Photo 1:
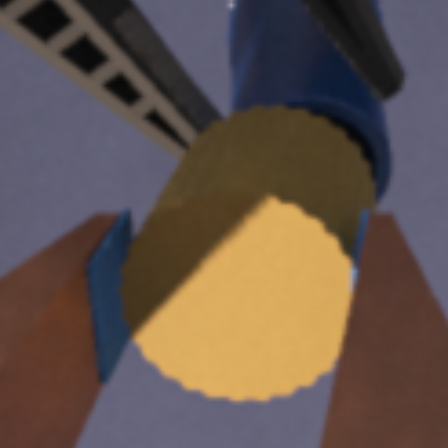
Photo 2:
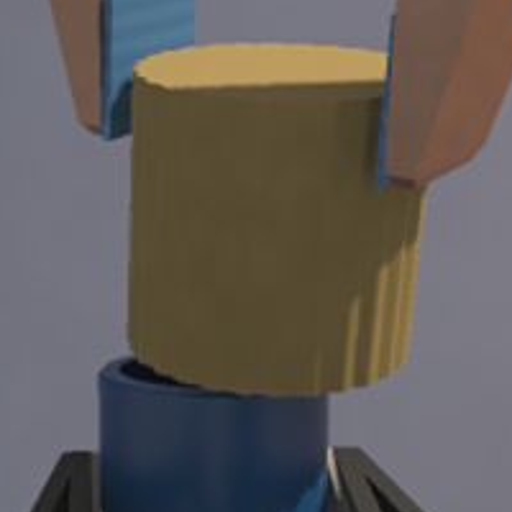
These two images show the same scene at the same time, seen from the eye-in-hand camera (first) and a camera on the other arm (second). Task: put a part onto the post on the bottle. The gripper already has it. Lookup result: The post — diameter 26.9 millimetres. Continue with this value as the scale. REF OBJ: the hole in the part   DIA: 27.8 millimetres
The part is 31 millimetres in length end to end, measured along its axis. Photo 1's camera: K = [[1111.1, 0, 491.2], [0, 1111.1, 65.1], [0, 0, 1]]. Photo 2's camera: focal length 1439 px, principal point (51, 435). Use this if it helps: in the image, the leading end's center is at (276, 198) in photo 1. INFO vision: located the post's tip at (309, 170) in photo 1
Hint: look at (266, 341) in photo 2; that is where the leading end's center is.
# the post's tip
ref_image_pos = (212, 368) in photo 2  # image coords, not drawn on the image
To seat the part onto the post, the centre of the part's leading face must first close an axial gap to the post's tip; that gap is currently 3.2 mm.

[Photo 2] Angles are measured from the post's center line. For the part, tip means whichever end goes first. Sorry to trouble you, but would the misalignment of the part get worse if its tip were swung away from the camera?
Yes
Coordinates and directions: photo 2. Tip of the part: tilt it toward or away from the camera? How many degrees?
Toward, 11°
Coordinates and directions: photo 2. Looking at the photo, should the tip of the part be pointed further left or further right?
It should be pointed further right.
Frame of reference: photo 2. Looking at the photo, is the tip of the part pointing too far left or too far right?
It's pointing too far left.
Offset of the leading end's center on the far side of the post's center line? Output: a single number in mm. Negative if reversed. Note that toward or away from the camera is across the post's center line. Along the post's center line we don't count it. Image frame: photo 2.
-0.2
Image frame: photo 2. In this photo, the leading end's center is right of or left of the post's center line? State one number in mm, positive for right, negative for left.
6.1
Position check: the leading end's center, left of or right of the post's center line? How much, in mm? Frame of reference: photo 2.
Right, 6.1 mm
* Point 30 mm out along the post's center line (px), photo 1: (311, 285)
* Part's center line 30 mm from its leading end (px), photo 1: (241, 296)
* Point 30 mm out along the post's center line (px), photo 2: (214, 104)
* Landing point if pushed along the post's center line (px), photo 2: (265, 368)
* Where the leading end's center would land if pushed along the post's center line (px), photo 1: (276, 187)
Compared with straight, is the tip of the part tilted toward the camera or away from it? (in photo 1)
The tip is tilted 7° away from the camera.
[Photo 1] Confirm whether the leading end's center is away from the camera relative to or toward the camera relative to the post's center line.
Away
